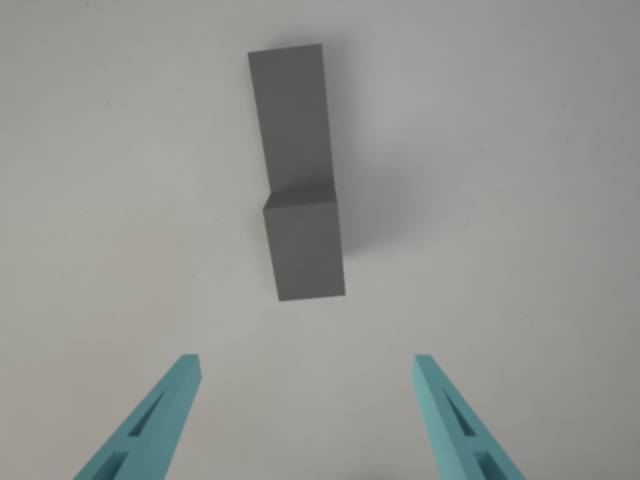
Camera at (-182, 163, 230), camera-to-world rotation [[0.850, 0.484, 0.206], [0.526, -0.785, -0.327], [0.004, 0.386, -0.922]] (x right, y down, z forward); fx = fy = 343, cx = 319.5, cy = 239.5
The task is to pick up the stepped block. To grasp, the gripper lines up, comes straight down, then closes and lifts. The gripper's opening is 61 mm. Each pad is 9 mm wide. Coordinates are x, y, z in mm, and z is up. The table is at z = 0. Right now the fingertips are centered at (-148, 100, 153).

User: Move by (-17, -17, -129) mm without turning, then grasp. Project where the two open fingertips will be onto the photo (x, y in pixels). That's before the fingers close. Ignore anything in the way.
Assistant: (229, 226) and (324, 226)

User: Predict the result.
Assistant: A finger hits the stepped block on the way in.

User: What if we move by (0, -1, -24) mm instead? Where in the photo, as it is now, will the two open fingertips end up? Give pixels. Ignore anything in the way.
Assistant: (221, 317) and (394, 317)

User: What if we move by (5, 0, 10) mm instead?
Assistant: (205, 402) and (437, 402)

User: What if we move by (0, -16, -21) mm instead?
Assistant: (200, 353) and (371, 353)

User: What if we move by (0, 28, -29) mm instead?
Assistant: (261, 249) and (441, 250)

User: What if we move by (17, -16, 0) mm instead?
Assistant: (230, 422) and (425, 422)

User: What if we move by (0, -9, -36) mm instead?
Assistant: (219, 315) and (375, 316)

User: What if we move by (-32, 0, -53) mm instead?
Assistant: (169, 240) and (318, 240)

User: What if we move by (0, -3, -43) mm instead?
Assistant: (230, 294) and (380, 294)
